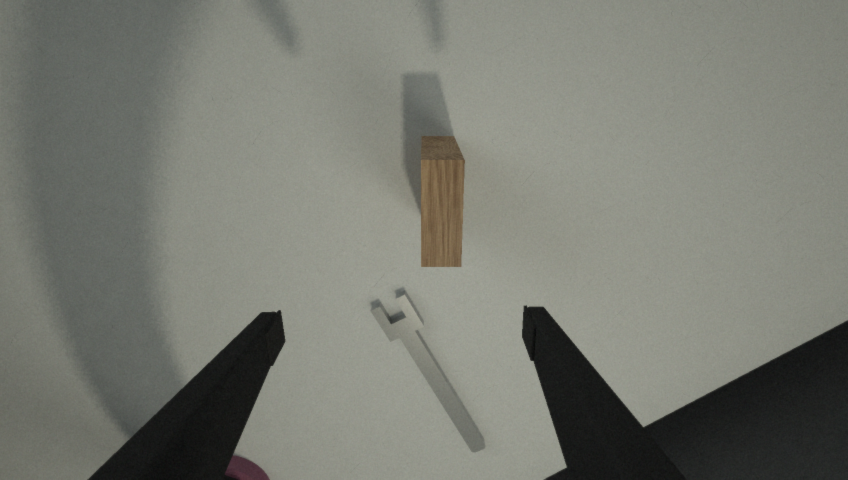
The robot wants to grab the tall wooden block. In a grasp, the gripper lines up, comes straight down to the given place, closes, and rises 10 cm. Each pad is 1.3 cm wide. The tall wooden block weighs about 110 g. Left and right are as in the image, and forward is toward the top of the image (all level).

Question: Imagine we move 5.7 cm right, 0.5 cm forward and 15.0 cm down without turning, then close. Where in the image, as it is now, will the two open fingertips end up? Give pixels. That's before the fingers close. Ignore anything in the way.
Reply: [431, 203] and [563, 200]

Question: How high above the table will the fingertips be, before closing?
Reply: 7.8 cm

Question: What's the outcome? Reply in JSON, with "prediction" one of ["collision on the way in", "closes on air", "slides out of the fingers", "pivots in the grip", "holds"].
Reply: {"prediction": "collision on the way in"}

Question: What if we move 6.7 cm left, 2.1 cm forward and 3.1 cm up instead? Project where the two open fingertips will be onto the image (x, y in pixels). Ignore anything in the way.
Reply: [18, 317] and [320, 311]

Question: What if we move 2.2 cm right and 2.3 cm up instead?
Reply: [331, 362] and [604, 356]

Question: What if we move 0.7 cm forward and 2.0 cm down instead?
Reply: [295, 284] and [514, 280]

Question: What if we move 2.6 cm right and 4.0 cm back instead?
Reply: [357, 411] and [579, 407]

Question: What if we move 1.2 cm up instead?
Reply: [274, 343] and [529, 338]

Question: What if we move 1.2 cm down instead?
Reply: [292, 309] and [516, 305]

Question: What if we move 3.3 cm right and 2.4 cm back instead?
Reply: [373, 379] and [602, 374]

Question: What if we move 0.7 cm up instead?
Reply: [278, 335] and [526, 330]
